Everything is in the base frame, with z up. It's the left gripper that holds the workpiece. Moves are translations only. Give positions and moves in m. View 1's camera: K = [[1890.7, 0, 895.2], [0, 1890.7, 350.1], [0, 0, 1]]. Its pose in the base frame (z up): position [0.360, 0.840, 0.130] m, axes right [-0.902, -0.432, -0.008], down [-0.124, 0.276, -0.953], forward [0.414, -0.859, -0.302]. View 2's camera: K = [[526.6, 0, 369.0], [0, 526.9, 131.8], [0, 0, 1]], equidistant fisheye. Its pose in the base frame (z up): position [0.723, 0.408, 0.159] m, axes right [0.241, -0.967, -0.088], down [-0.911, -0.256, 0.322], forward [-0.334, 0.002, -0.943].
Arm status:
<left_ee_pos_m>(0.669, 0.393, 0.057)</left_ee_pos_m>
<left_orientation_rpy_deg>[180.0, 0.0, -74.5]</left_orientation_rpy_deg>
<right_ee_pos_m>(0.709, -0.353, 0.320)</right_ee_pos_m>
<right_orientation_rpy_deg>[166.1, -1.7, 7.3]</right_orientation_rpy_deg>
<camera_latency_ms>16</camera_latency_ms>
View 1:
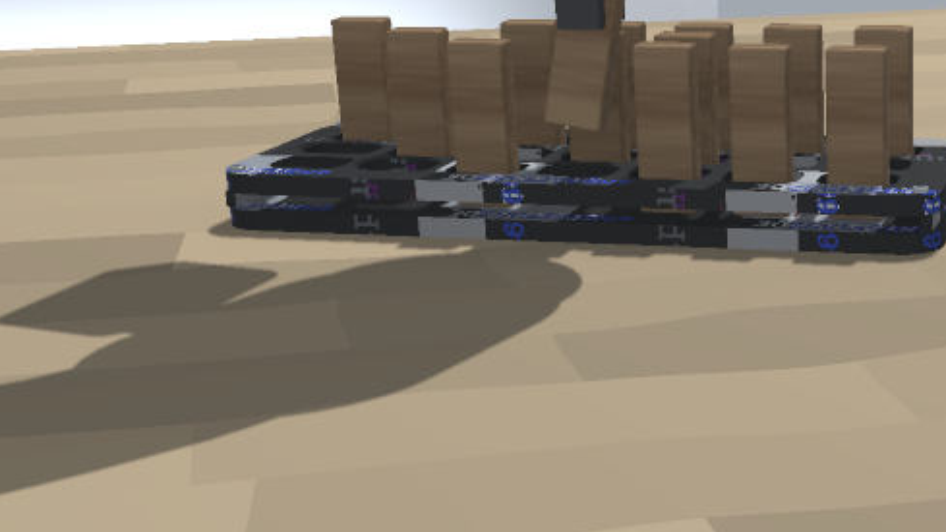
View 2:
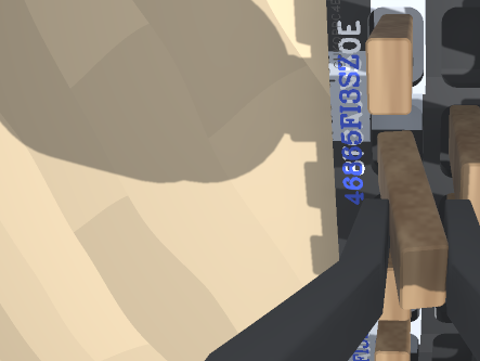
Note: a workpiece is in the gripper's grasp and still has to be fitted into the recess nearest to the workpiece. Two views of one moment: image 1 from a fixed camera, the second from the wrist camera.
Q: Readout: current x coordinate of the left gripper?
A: 0.669
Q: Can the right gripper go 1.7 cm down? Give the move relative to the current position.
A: (0.000, 0.000, -0.017)
